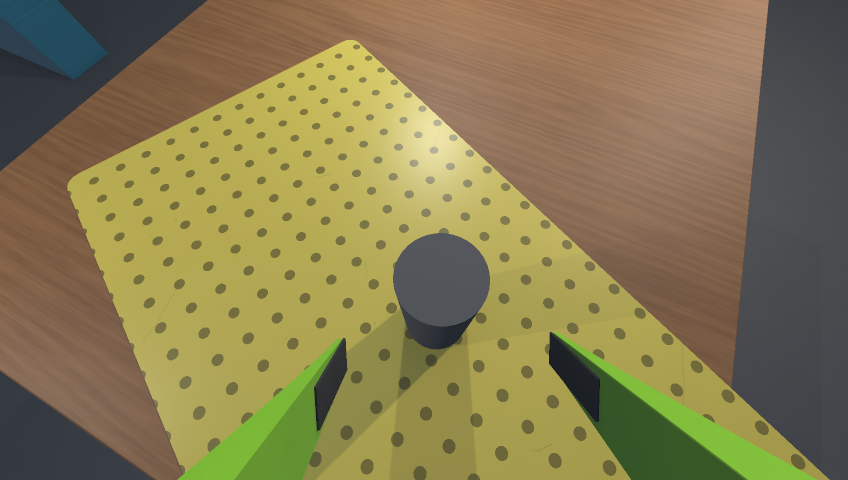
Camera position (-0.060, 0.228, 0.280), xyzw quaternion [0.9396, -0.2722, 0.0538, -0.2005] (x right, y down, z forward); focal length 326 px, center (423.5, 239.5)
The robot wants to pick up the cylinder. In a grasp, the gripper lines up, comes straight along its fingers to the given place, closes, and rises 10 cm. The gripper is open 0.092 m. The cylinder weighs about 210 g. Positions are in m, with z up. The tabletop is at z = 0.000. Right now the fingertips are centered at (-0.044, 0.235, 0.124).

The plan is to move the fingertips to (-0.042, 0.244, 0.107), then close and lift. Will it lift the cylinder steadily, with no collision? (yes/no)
no

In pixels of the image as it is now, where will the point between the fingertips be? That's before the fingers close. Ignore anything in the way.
(439, 335)

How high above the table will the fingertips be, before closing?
0.107 m
